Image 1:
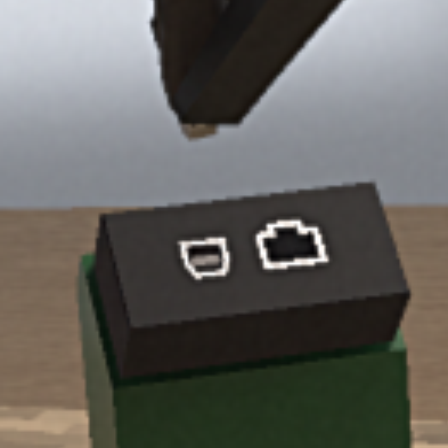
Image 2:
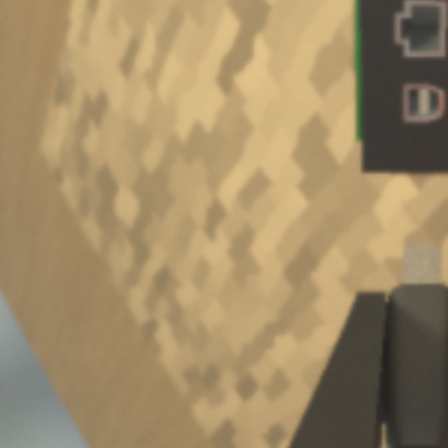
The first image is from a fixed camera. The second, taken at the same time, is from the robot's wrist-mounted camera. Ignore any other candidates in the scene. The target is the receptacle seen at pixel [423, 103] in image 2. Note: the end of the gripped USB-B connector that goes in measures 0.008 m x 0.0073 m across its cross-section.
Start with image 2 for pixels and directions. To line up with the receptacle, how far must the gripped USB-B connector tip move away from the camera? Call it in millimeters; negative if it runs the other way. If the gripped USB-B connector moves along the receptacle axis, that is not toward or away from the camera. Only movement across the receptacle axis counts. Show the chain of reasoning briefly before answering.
Image 2: tip at (423, 257), receptacle at (423, 103)
Image 1: tip at (199, 124), receptacle at (206, 258)
Let g be the gap along the axis, d the offset away from image 2's camera, and s the offset to the right in image 2
s ≈ -0.2 mm
In image 2 it looks 31.6 mm out along the axis: 0.49 g + 0.87 d = 31.6
In image 1 it looks 26.0 mm out along the axis: 0.57 g - 0.35 d - 0.75 s = 26.0
Solving: g = 50.3 mm, d = 8.0 mm
Answer: -8.0
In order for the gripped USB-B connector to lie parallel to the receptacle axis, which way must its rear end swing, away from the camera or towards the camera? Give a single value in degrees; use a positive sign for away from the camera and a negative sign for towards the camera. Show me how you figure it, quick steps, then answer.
Tip at (423, 257)
30 mm back along its center line: (421, 377)
If it were straight, that would be at (423, 359)
The difference has a component of 20.1 px away from the camera
At about 3.88 px/mm, that's 20.1 / 3.88 = 5.2 mm
Its rear end leans asin(5.2 / 30) = 10° that way, so its tip points towards the camera
Answer: -10
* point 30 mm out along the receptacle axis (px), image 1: (224, 179)
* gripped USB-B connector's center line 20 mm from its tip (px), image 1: (194, 63)
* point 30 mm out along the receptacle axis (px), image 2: (424, 170)
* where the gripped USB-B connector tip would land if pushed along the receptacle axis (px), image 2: (423, 131)
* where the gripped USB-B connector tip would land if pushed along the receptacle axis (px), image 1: (171, 262)
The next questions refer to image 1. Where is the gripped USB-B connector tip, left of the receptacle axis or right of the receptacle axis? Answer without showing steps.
left
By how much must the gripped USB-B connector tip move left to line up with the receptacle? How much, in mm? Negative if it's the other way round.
-7.4
